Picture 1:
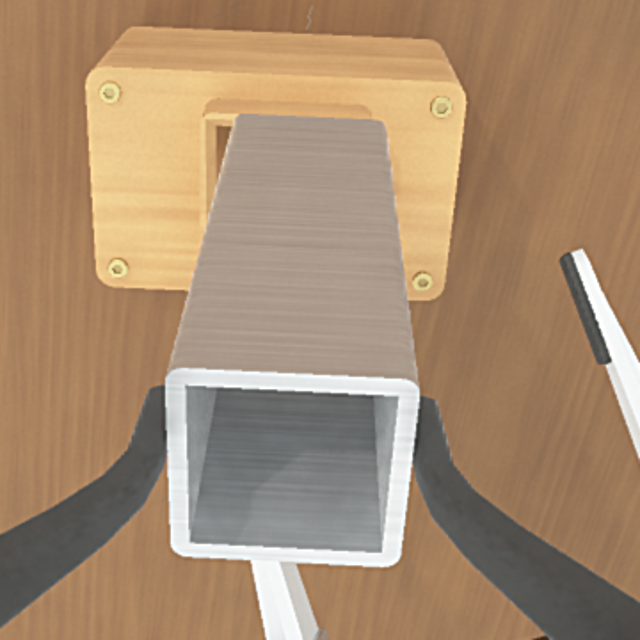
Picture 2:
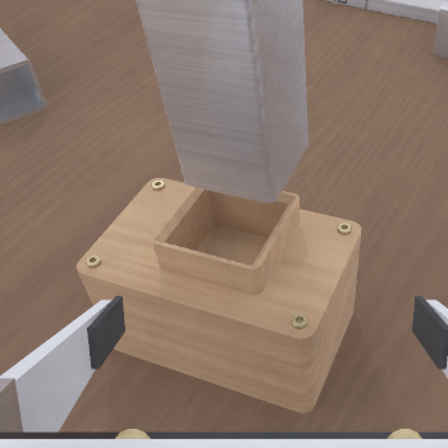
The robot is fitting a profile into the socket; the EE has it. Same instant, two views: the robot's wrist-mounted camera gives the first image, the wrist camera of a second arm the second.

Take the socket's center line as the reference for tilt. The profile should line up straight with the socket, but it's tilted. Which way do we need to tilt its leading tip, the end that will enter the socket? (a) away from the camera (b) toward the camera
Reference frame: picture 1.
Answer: a
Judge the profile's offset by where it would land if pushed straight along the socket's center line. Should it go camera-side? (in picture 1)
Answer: No.
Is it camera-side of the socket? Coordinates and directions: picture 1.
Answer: Yes.
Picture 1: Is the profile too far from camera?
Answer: No
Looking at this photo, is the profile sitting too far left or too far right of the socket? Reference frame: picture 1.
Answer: It's sitting too far right.
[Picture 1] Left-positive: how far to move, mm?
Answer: 5 mm
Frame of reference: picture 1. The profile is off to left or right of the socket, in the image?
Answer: Right
